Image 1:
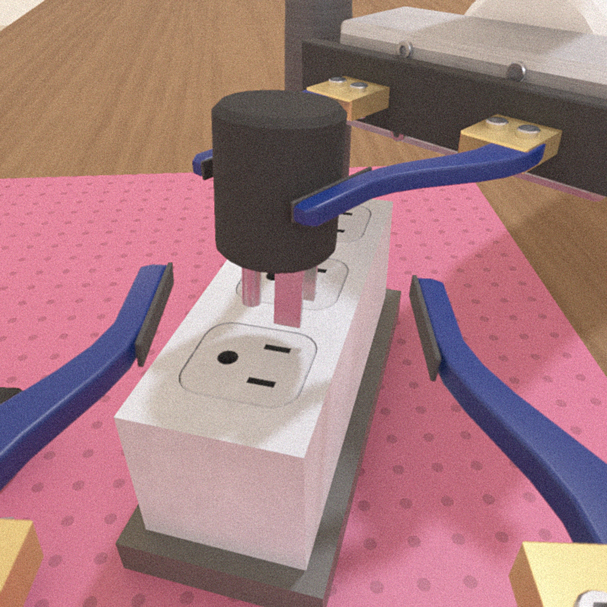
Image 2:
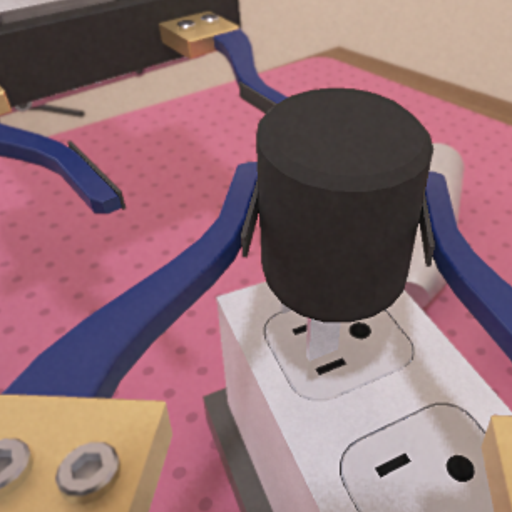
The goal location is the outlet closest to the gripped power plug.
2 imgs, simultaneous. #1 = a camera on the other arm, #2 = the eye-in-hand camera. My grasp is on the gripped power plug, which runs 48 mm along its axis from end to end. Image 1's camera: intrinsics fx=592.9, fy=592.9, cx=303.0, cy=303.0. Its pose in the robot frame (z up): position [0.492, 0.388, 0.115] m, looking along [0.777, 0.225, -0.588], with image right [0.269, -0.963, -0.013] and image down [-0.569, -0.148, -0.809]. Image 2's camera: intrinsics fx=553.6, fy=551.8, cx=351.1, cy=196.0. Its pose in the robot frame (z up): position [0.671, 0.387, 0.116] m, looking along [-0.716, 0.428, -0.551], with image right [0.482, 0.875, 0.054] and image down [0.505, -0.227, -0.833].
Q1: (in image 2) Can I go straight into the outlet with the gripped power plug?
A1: No. Tilt the gripped power plug's top 6° away from the viewer, pivoting on its leading end. Shift the gripped power plug 1.9 mm to the right and 7.4 mm away from the viewer. Then slide it straight in.
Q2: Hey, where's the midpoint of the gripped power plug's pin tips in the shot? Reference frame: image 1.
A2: x=274, y=307
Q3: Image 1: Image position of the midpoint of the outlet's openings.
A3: x=249, y=361
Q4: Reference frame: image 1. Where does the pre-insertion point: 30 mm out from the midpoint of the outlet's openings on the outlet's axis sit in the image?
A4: x=240, y=258
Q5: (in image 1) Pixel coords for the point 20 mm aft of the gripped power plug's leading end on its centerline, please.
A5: x=276, y=231
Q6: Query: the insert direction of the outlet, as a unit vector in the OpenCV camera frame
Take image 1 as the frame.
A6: [0.01, 0.81, 0.59]
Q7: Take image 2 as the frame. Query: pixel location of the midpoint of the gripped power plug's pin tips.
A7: x=330, y=320
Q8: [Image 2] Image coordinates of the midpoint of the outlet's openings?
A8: x=338, y=338
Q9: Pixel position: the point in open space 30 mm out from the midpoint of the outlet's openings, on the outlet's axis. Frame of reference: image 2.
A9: x=344, y=237
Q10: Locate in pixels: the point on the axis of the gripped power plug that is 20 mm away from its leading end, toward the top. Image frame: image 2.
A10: x=335, y=253
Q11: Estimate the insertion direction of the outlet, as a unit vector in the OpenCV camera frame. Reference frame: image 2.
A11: [-0.05, 0.83, 0.55]
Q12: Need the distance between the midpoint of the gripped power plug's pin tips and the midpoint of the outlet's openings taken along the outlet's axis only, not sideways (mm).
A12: 13.5
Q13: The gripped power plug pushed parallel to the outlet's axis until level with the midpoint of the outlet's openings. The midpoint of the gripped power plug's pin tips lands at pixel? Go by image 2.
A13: x=328, y=363
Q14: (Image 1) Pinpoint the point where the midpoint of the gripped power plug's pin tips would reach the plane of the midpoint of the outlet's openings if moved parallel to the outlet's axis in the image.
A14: x=276, y=350
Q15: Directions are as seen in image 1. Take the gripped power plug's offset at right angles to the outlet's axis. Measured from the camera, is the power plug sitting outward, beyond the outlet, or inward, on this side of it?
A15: Outward
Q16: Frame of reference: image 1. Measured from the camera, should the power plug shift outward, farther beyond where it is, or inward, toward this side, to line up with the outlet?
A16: Inward
